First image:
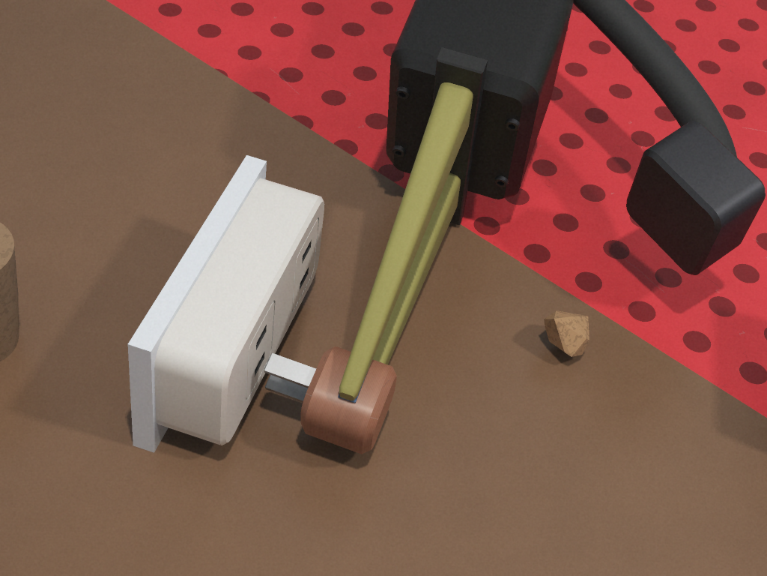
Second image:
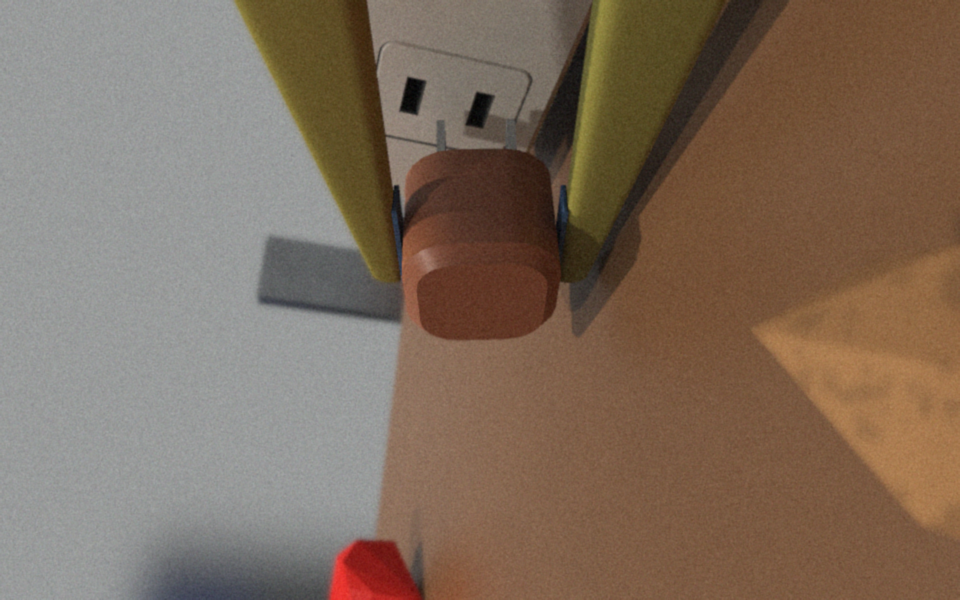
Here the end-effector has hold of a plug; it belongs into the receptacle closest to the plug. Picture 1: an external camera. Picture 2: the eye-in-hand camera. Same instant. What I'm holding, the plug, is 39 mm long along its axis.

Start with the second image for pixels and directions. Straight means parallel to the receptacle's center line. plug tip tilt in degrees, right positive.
-2
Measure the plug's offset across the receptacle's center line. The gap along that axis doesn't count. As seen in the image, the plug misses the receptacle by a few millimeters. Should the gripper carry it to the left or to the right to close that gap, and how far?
To the left, 5 mm
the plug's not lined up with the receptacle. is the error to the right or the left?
to the right
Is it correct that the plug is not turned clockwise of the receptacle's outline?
Yes
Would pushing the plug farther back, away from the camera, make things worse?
Yes
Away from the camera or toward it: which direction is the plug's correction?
Toward the camera.
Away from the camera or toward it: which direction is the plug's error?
Away from the camera.
